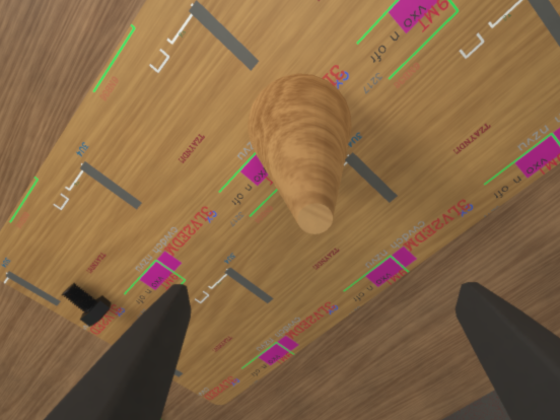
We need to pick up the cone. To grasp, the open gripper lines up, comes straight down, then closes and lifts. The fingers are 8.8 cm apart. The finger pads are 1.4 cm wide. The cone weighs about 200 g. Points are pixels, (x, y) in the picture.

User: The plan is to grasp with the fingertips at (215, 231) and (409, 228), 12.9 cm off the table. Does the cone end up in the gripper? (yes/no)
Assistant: no
